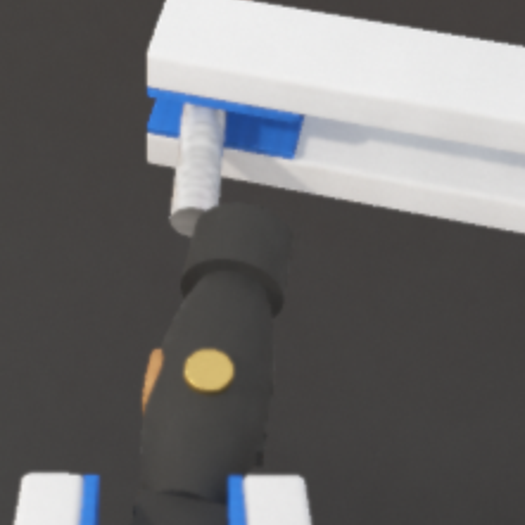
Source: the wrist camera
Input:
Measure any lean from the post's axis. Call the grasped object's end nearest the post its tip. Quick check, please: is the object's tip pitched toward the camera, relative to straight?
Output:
No
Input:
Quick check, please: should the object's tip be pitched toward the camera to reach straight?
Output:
Yes
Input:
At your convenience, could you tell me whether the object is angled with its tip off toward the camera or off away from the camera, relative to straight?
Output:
Away
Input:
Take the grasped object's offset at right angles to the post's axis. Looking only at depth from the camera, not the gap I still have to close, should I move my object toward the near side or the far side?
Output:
Toward the near side.
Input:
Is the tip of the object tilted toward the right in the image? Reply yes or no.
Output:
yes
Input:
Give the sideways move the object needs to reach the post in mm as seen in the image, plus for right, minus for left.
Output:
-8.4 mm
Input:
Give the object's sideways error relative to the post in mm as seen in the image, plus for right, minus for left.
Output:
+8.4 mm
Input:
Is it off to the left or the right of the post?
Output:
right
